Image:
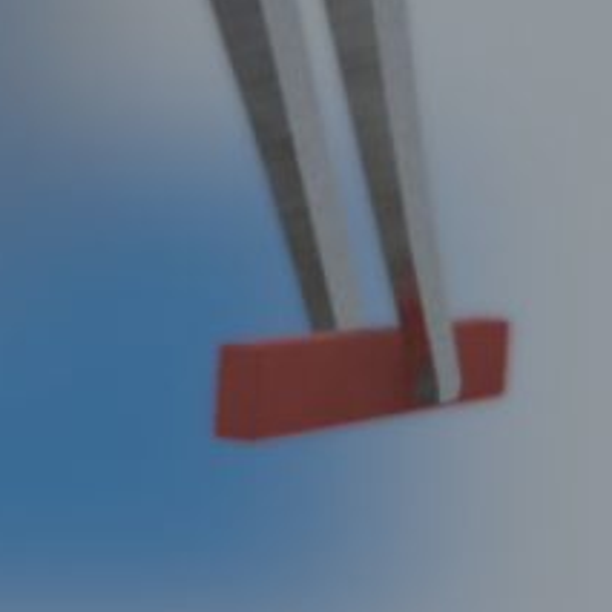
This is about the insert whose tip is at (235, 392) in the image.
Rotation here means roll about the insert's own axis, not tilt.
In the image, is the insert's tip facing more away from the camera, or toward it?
Toward

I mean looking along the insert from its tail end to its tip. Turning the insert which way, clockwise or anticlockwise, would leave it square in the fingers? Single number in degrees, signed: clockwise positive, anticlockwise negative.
17.3

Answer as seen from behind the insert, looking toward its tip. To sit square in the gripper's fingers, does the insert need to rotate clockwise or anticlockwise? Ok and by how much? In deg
Clockwise, 17.3 deg

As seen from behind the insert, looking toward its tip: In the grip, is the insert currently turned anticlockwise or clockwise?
Anticlockwise
